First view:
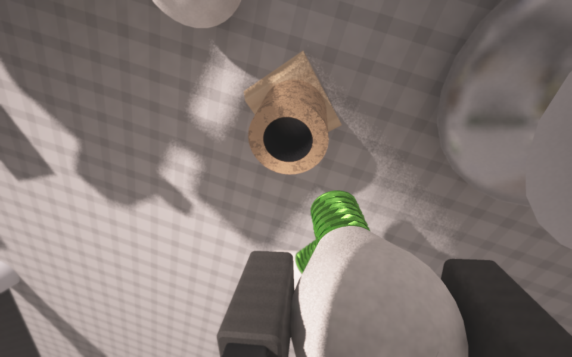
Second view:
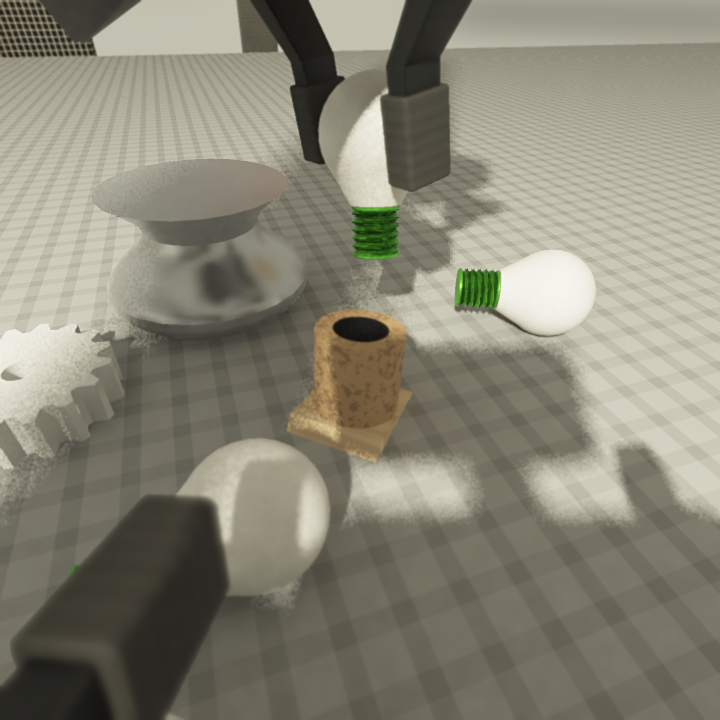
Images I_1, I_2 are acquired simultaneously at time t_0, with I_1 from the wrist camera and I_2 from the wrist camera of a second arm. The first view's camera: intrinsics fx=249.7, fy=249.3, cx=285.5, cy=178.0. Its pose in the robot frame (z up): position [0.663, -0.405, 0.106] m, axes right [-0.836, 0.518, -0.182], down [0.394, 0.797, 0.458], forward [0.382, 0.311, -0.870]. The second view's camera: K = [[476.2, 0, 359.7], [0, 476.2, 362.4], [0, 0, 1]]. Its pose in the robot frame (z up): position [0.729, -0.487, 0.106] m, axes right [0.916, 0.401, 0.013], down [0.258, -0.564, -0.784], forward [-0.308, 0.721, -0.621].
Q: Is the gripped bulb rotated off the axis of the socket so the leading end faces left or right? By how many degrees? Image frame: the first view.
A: 9.3° left

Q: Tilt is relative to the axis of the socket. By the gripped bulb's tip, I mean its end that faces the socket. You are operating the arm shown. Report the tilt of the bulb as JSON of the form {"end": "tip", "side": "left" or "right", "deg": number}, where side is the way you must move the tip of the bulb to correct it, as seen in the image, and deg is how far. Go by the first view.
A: {"end": "tip", "side": "right", "deg": 9.3}

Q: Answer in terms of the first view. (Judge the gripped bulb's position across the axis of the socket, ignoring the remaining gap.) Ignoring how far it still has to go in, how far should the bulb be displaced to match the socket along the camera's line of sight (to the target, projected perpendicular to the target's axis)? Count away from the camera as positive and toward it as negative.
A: -14.0 mm

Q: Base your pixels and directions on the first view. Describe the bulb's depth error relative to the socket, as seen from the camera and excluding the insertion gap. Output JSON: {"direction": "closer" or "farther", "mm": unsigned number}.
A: {"direction": "farther", "mm": 14.0}

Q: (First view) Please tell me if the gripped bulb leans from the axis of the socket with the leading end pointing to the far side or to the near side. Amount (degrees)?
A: 0.4° to the near side

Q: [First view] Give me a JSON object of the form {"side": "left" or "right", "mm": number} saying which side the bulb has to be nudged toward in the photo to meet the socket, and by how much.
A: {"side": "left", "mm": 14.5}

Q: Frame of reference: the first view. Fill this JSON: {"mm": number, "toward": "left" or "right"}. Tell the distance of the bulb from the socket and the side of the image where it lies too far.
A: {"mm": 14.5, "toward": "right"}
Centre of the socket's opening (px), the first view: (287, 140)
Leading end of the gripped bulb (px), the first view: (333, 207)
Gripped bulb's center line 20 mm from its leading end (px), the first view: (352, 267)
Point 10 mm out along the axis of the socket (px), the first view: (284, 157)
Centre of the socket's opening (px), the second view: (361, 328)
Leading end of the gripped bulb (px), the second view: (375, 255)
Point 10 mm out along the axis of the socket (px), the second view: (363, 294)
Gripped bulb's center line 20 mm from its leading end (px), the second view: (375, 181)
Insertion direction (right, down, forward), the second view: [-0.07, 0.86, 0.51]
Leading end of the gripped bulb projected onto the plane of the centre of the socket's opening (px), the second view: (371, 300)
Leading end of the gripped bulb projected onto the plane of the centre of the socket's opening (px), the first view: (331, 180)
